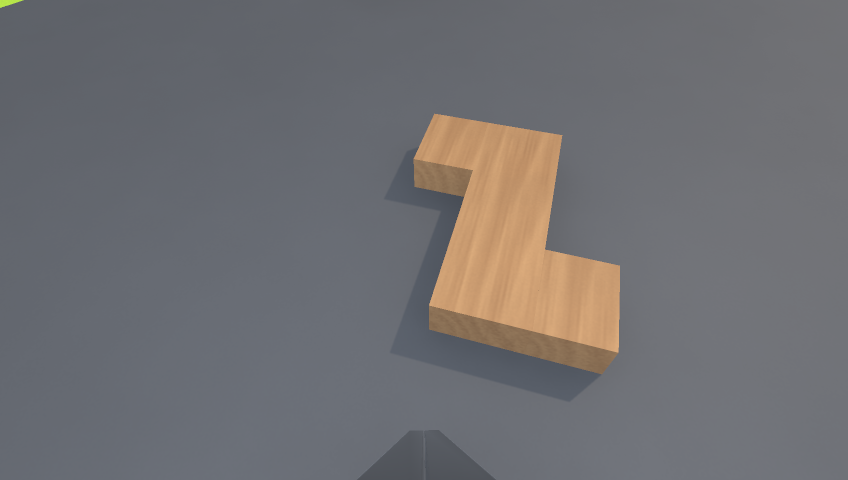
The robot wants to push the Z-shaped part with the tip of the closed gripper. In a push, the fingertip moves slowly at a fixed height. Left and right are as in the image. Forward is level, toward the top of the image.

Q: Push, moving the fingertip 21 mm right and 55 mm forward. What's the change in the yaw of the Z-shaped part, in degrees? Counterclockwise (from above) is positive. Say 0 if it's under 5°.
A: 0

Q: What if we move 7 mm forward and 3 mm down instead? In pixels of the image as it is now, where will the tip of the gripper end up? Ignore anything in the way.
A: (424, 413)

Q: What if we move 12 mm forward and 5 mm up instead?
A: (424, 383)

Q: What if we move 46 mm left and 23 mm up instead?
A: (186, 407)

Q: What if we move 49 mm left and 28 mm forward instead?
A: (246, 331)
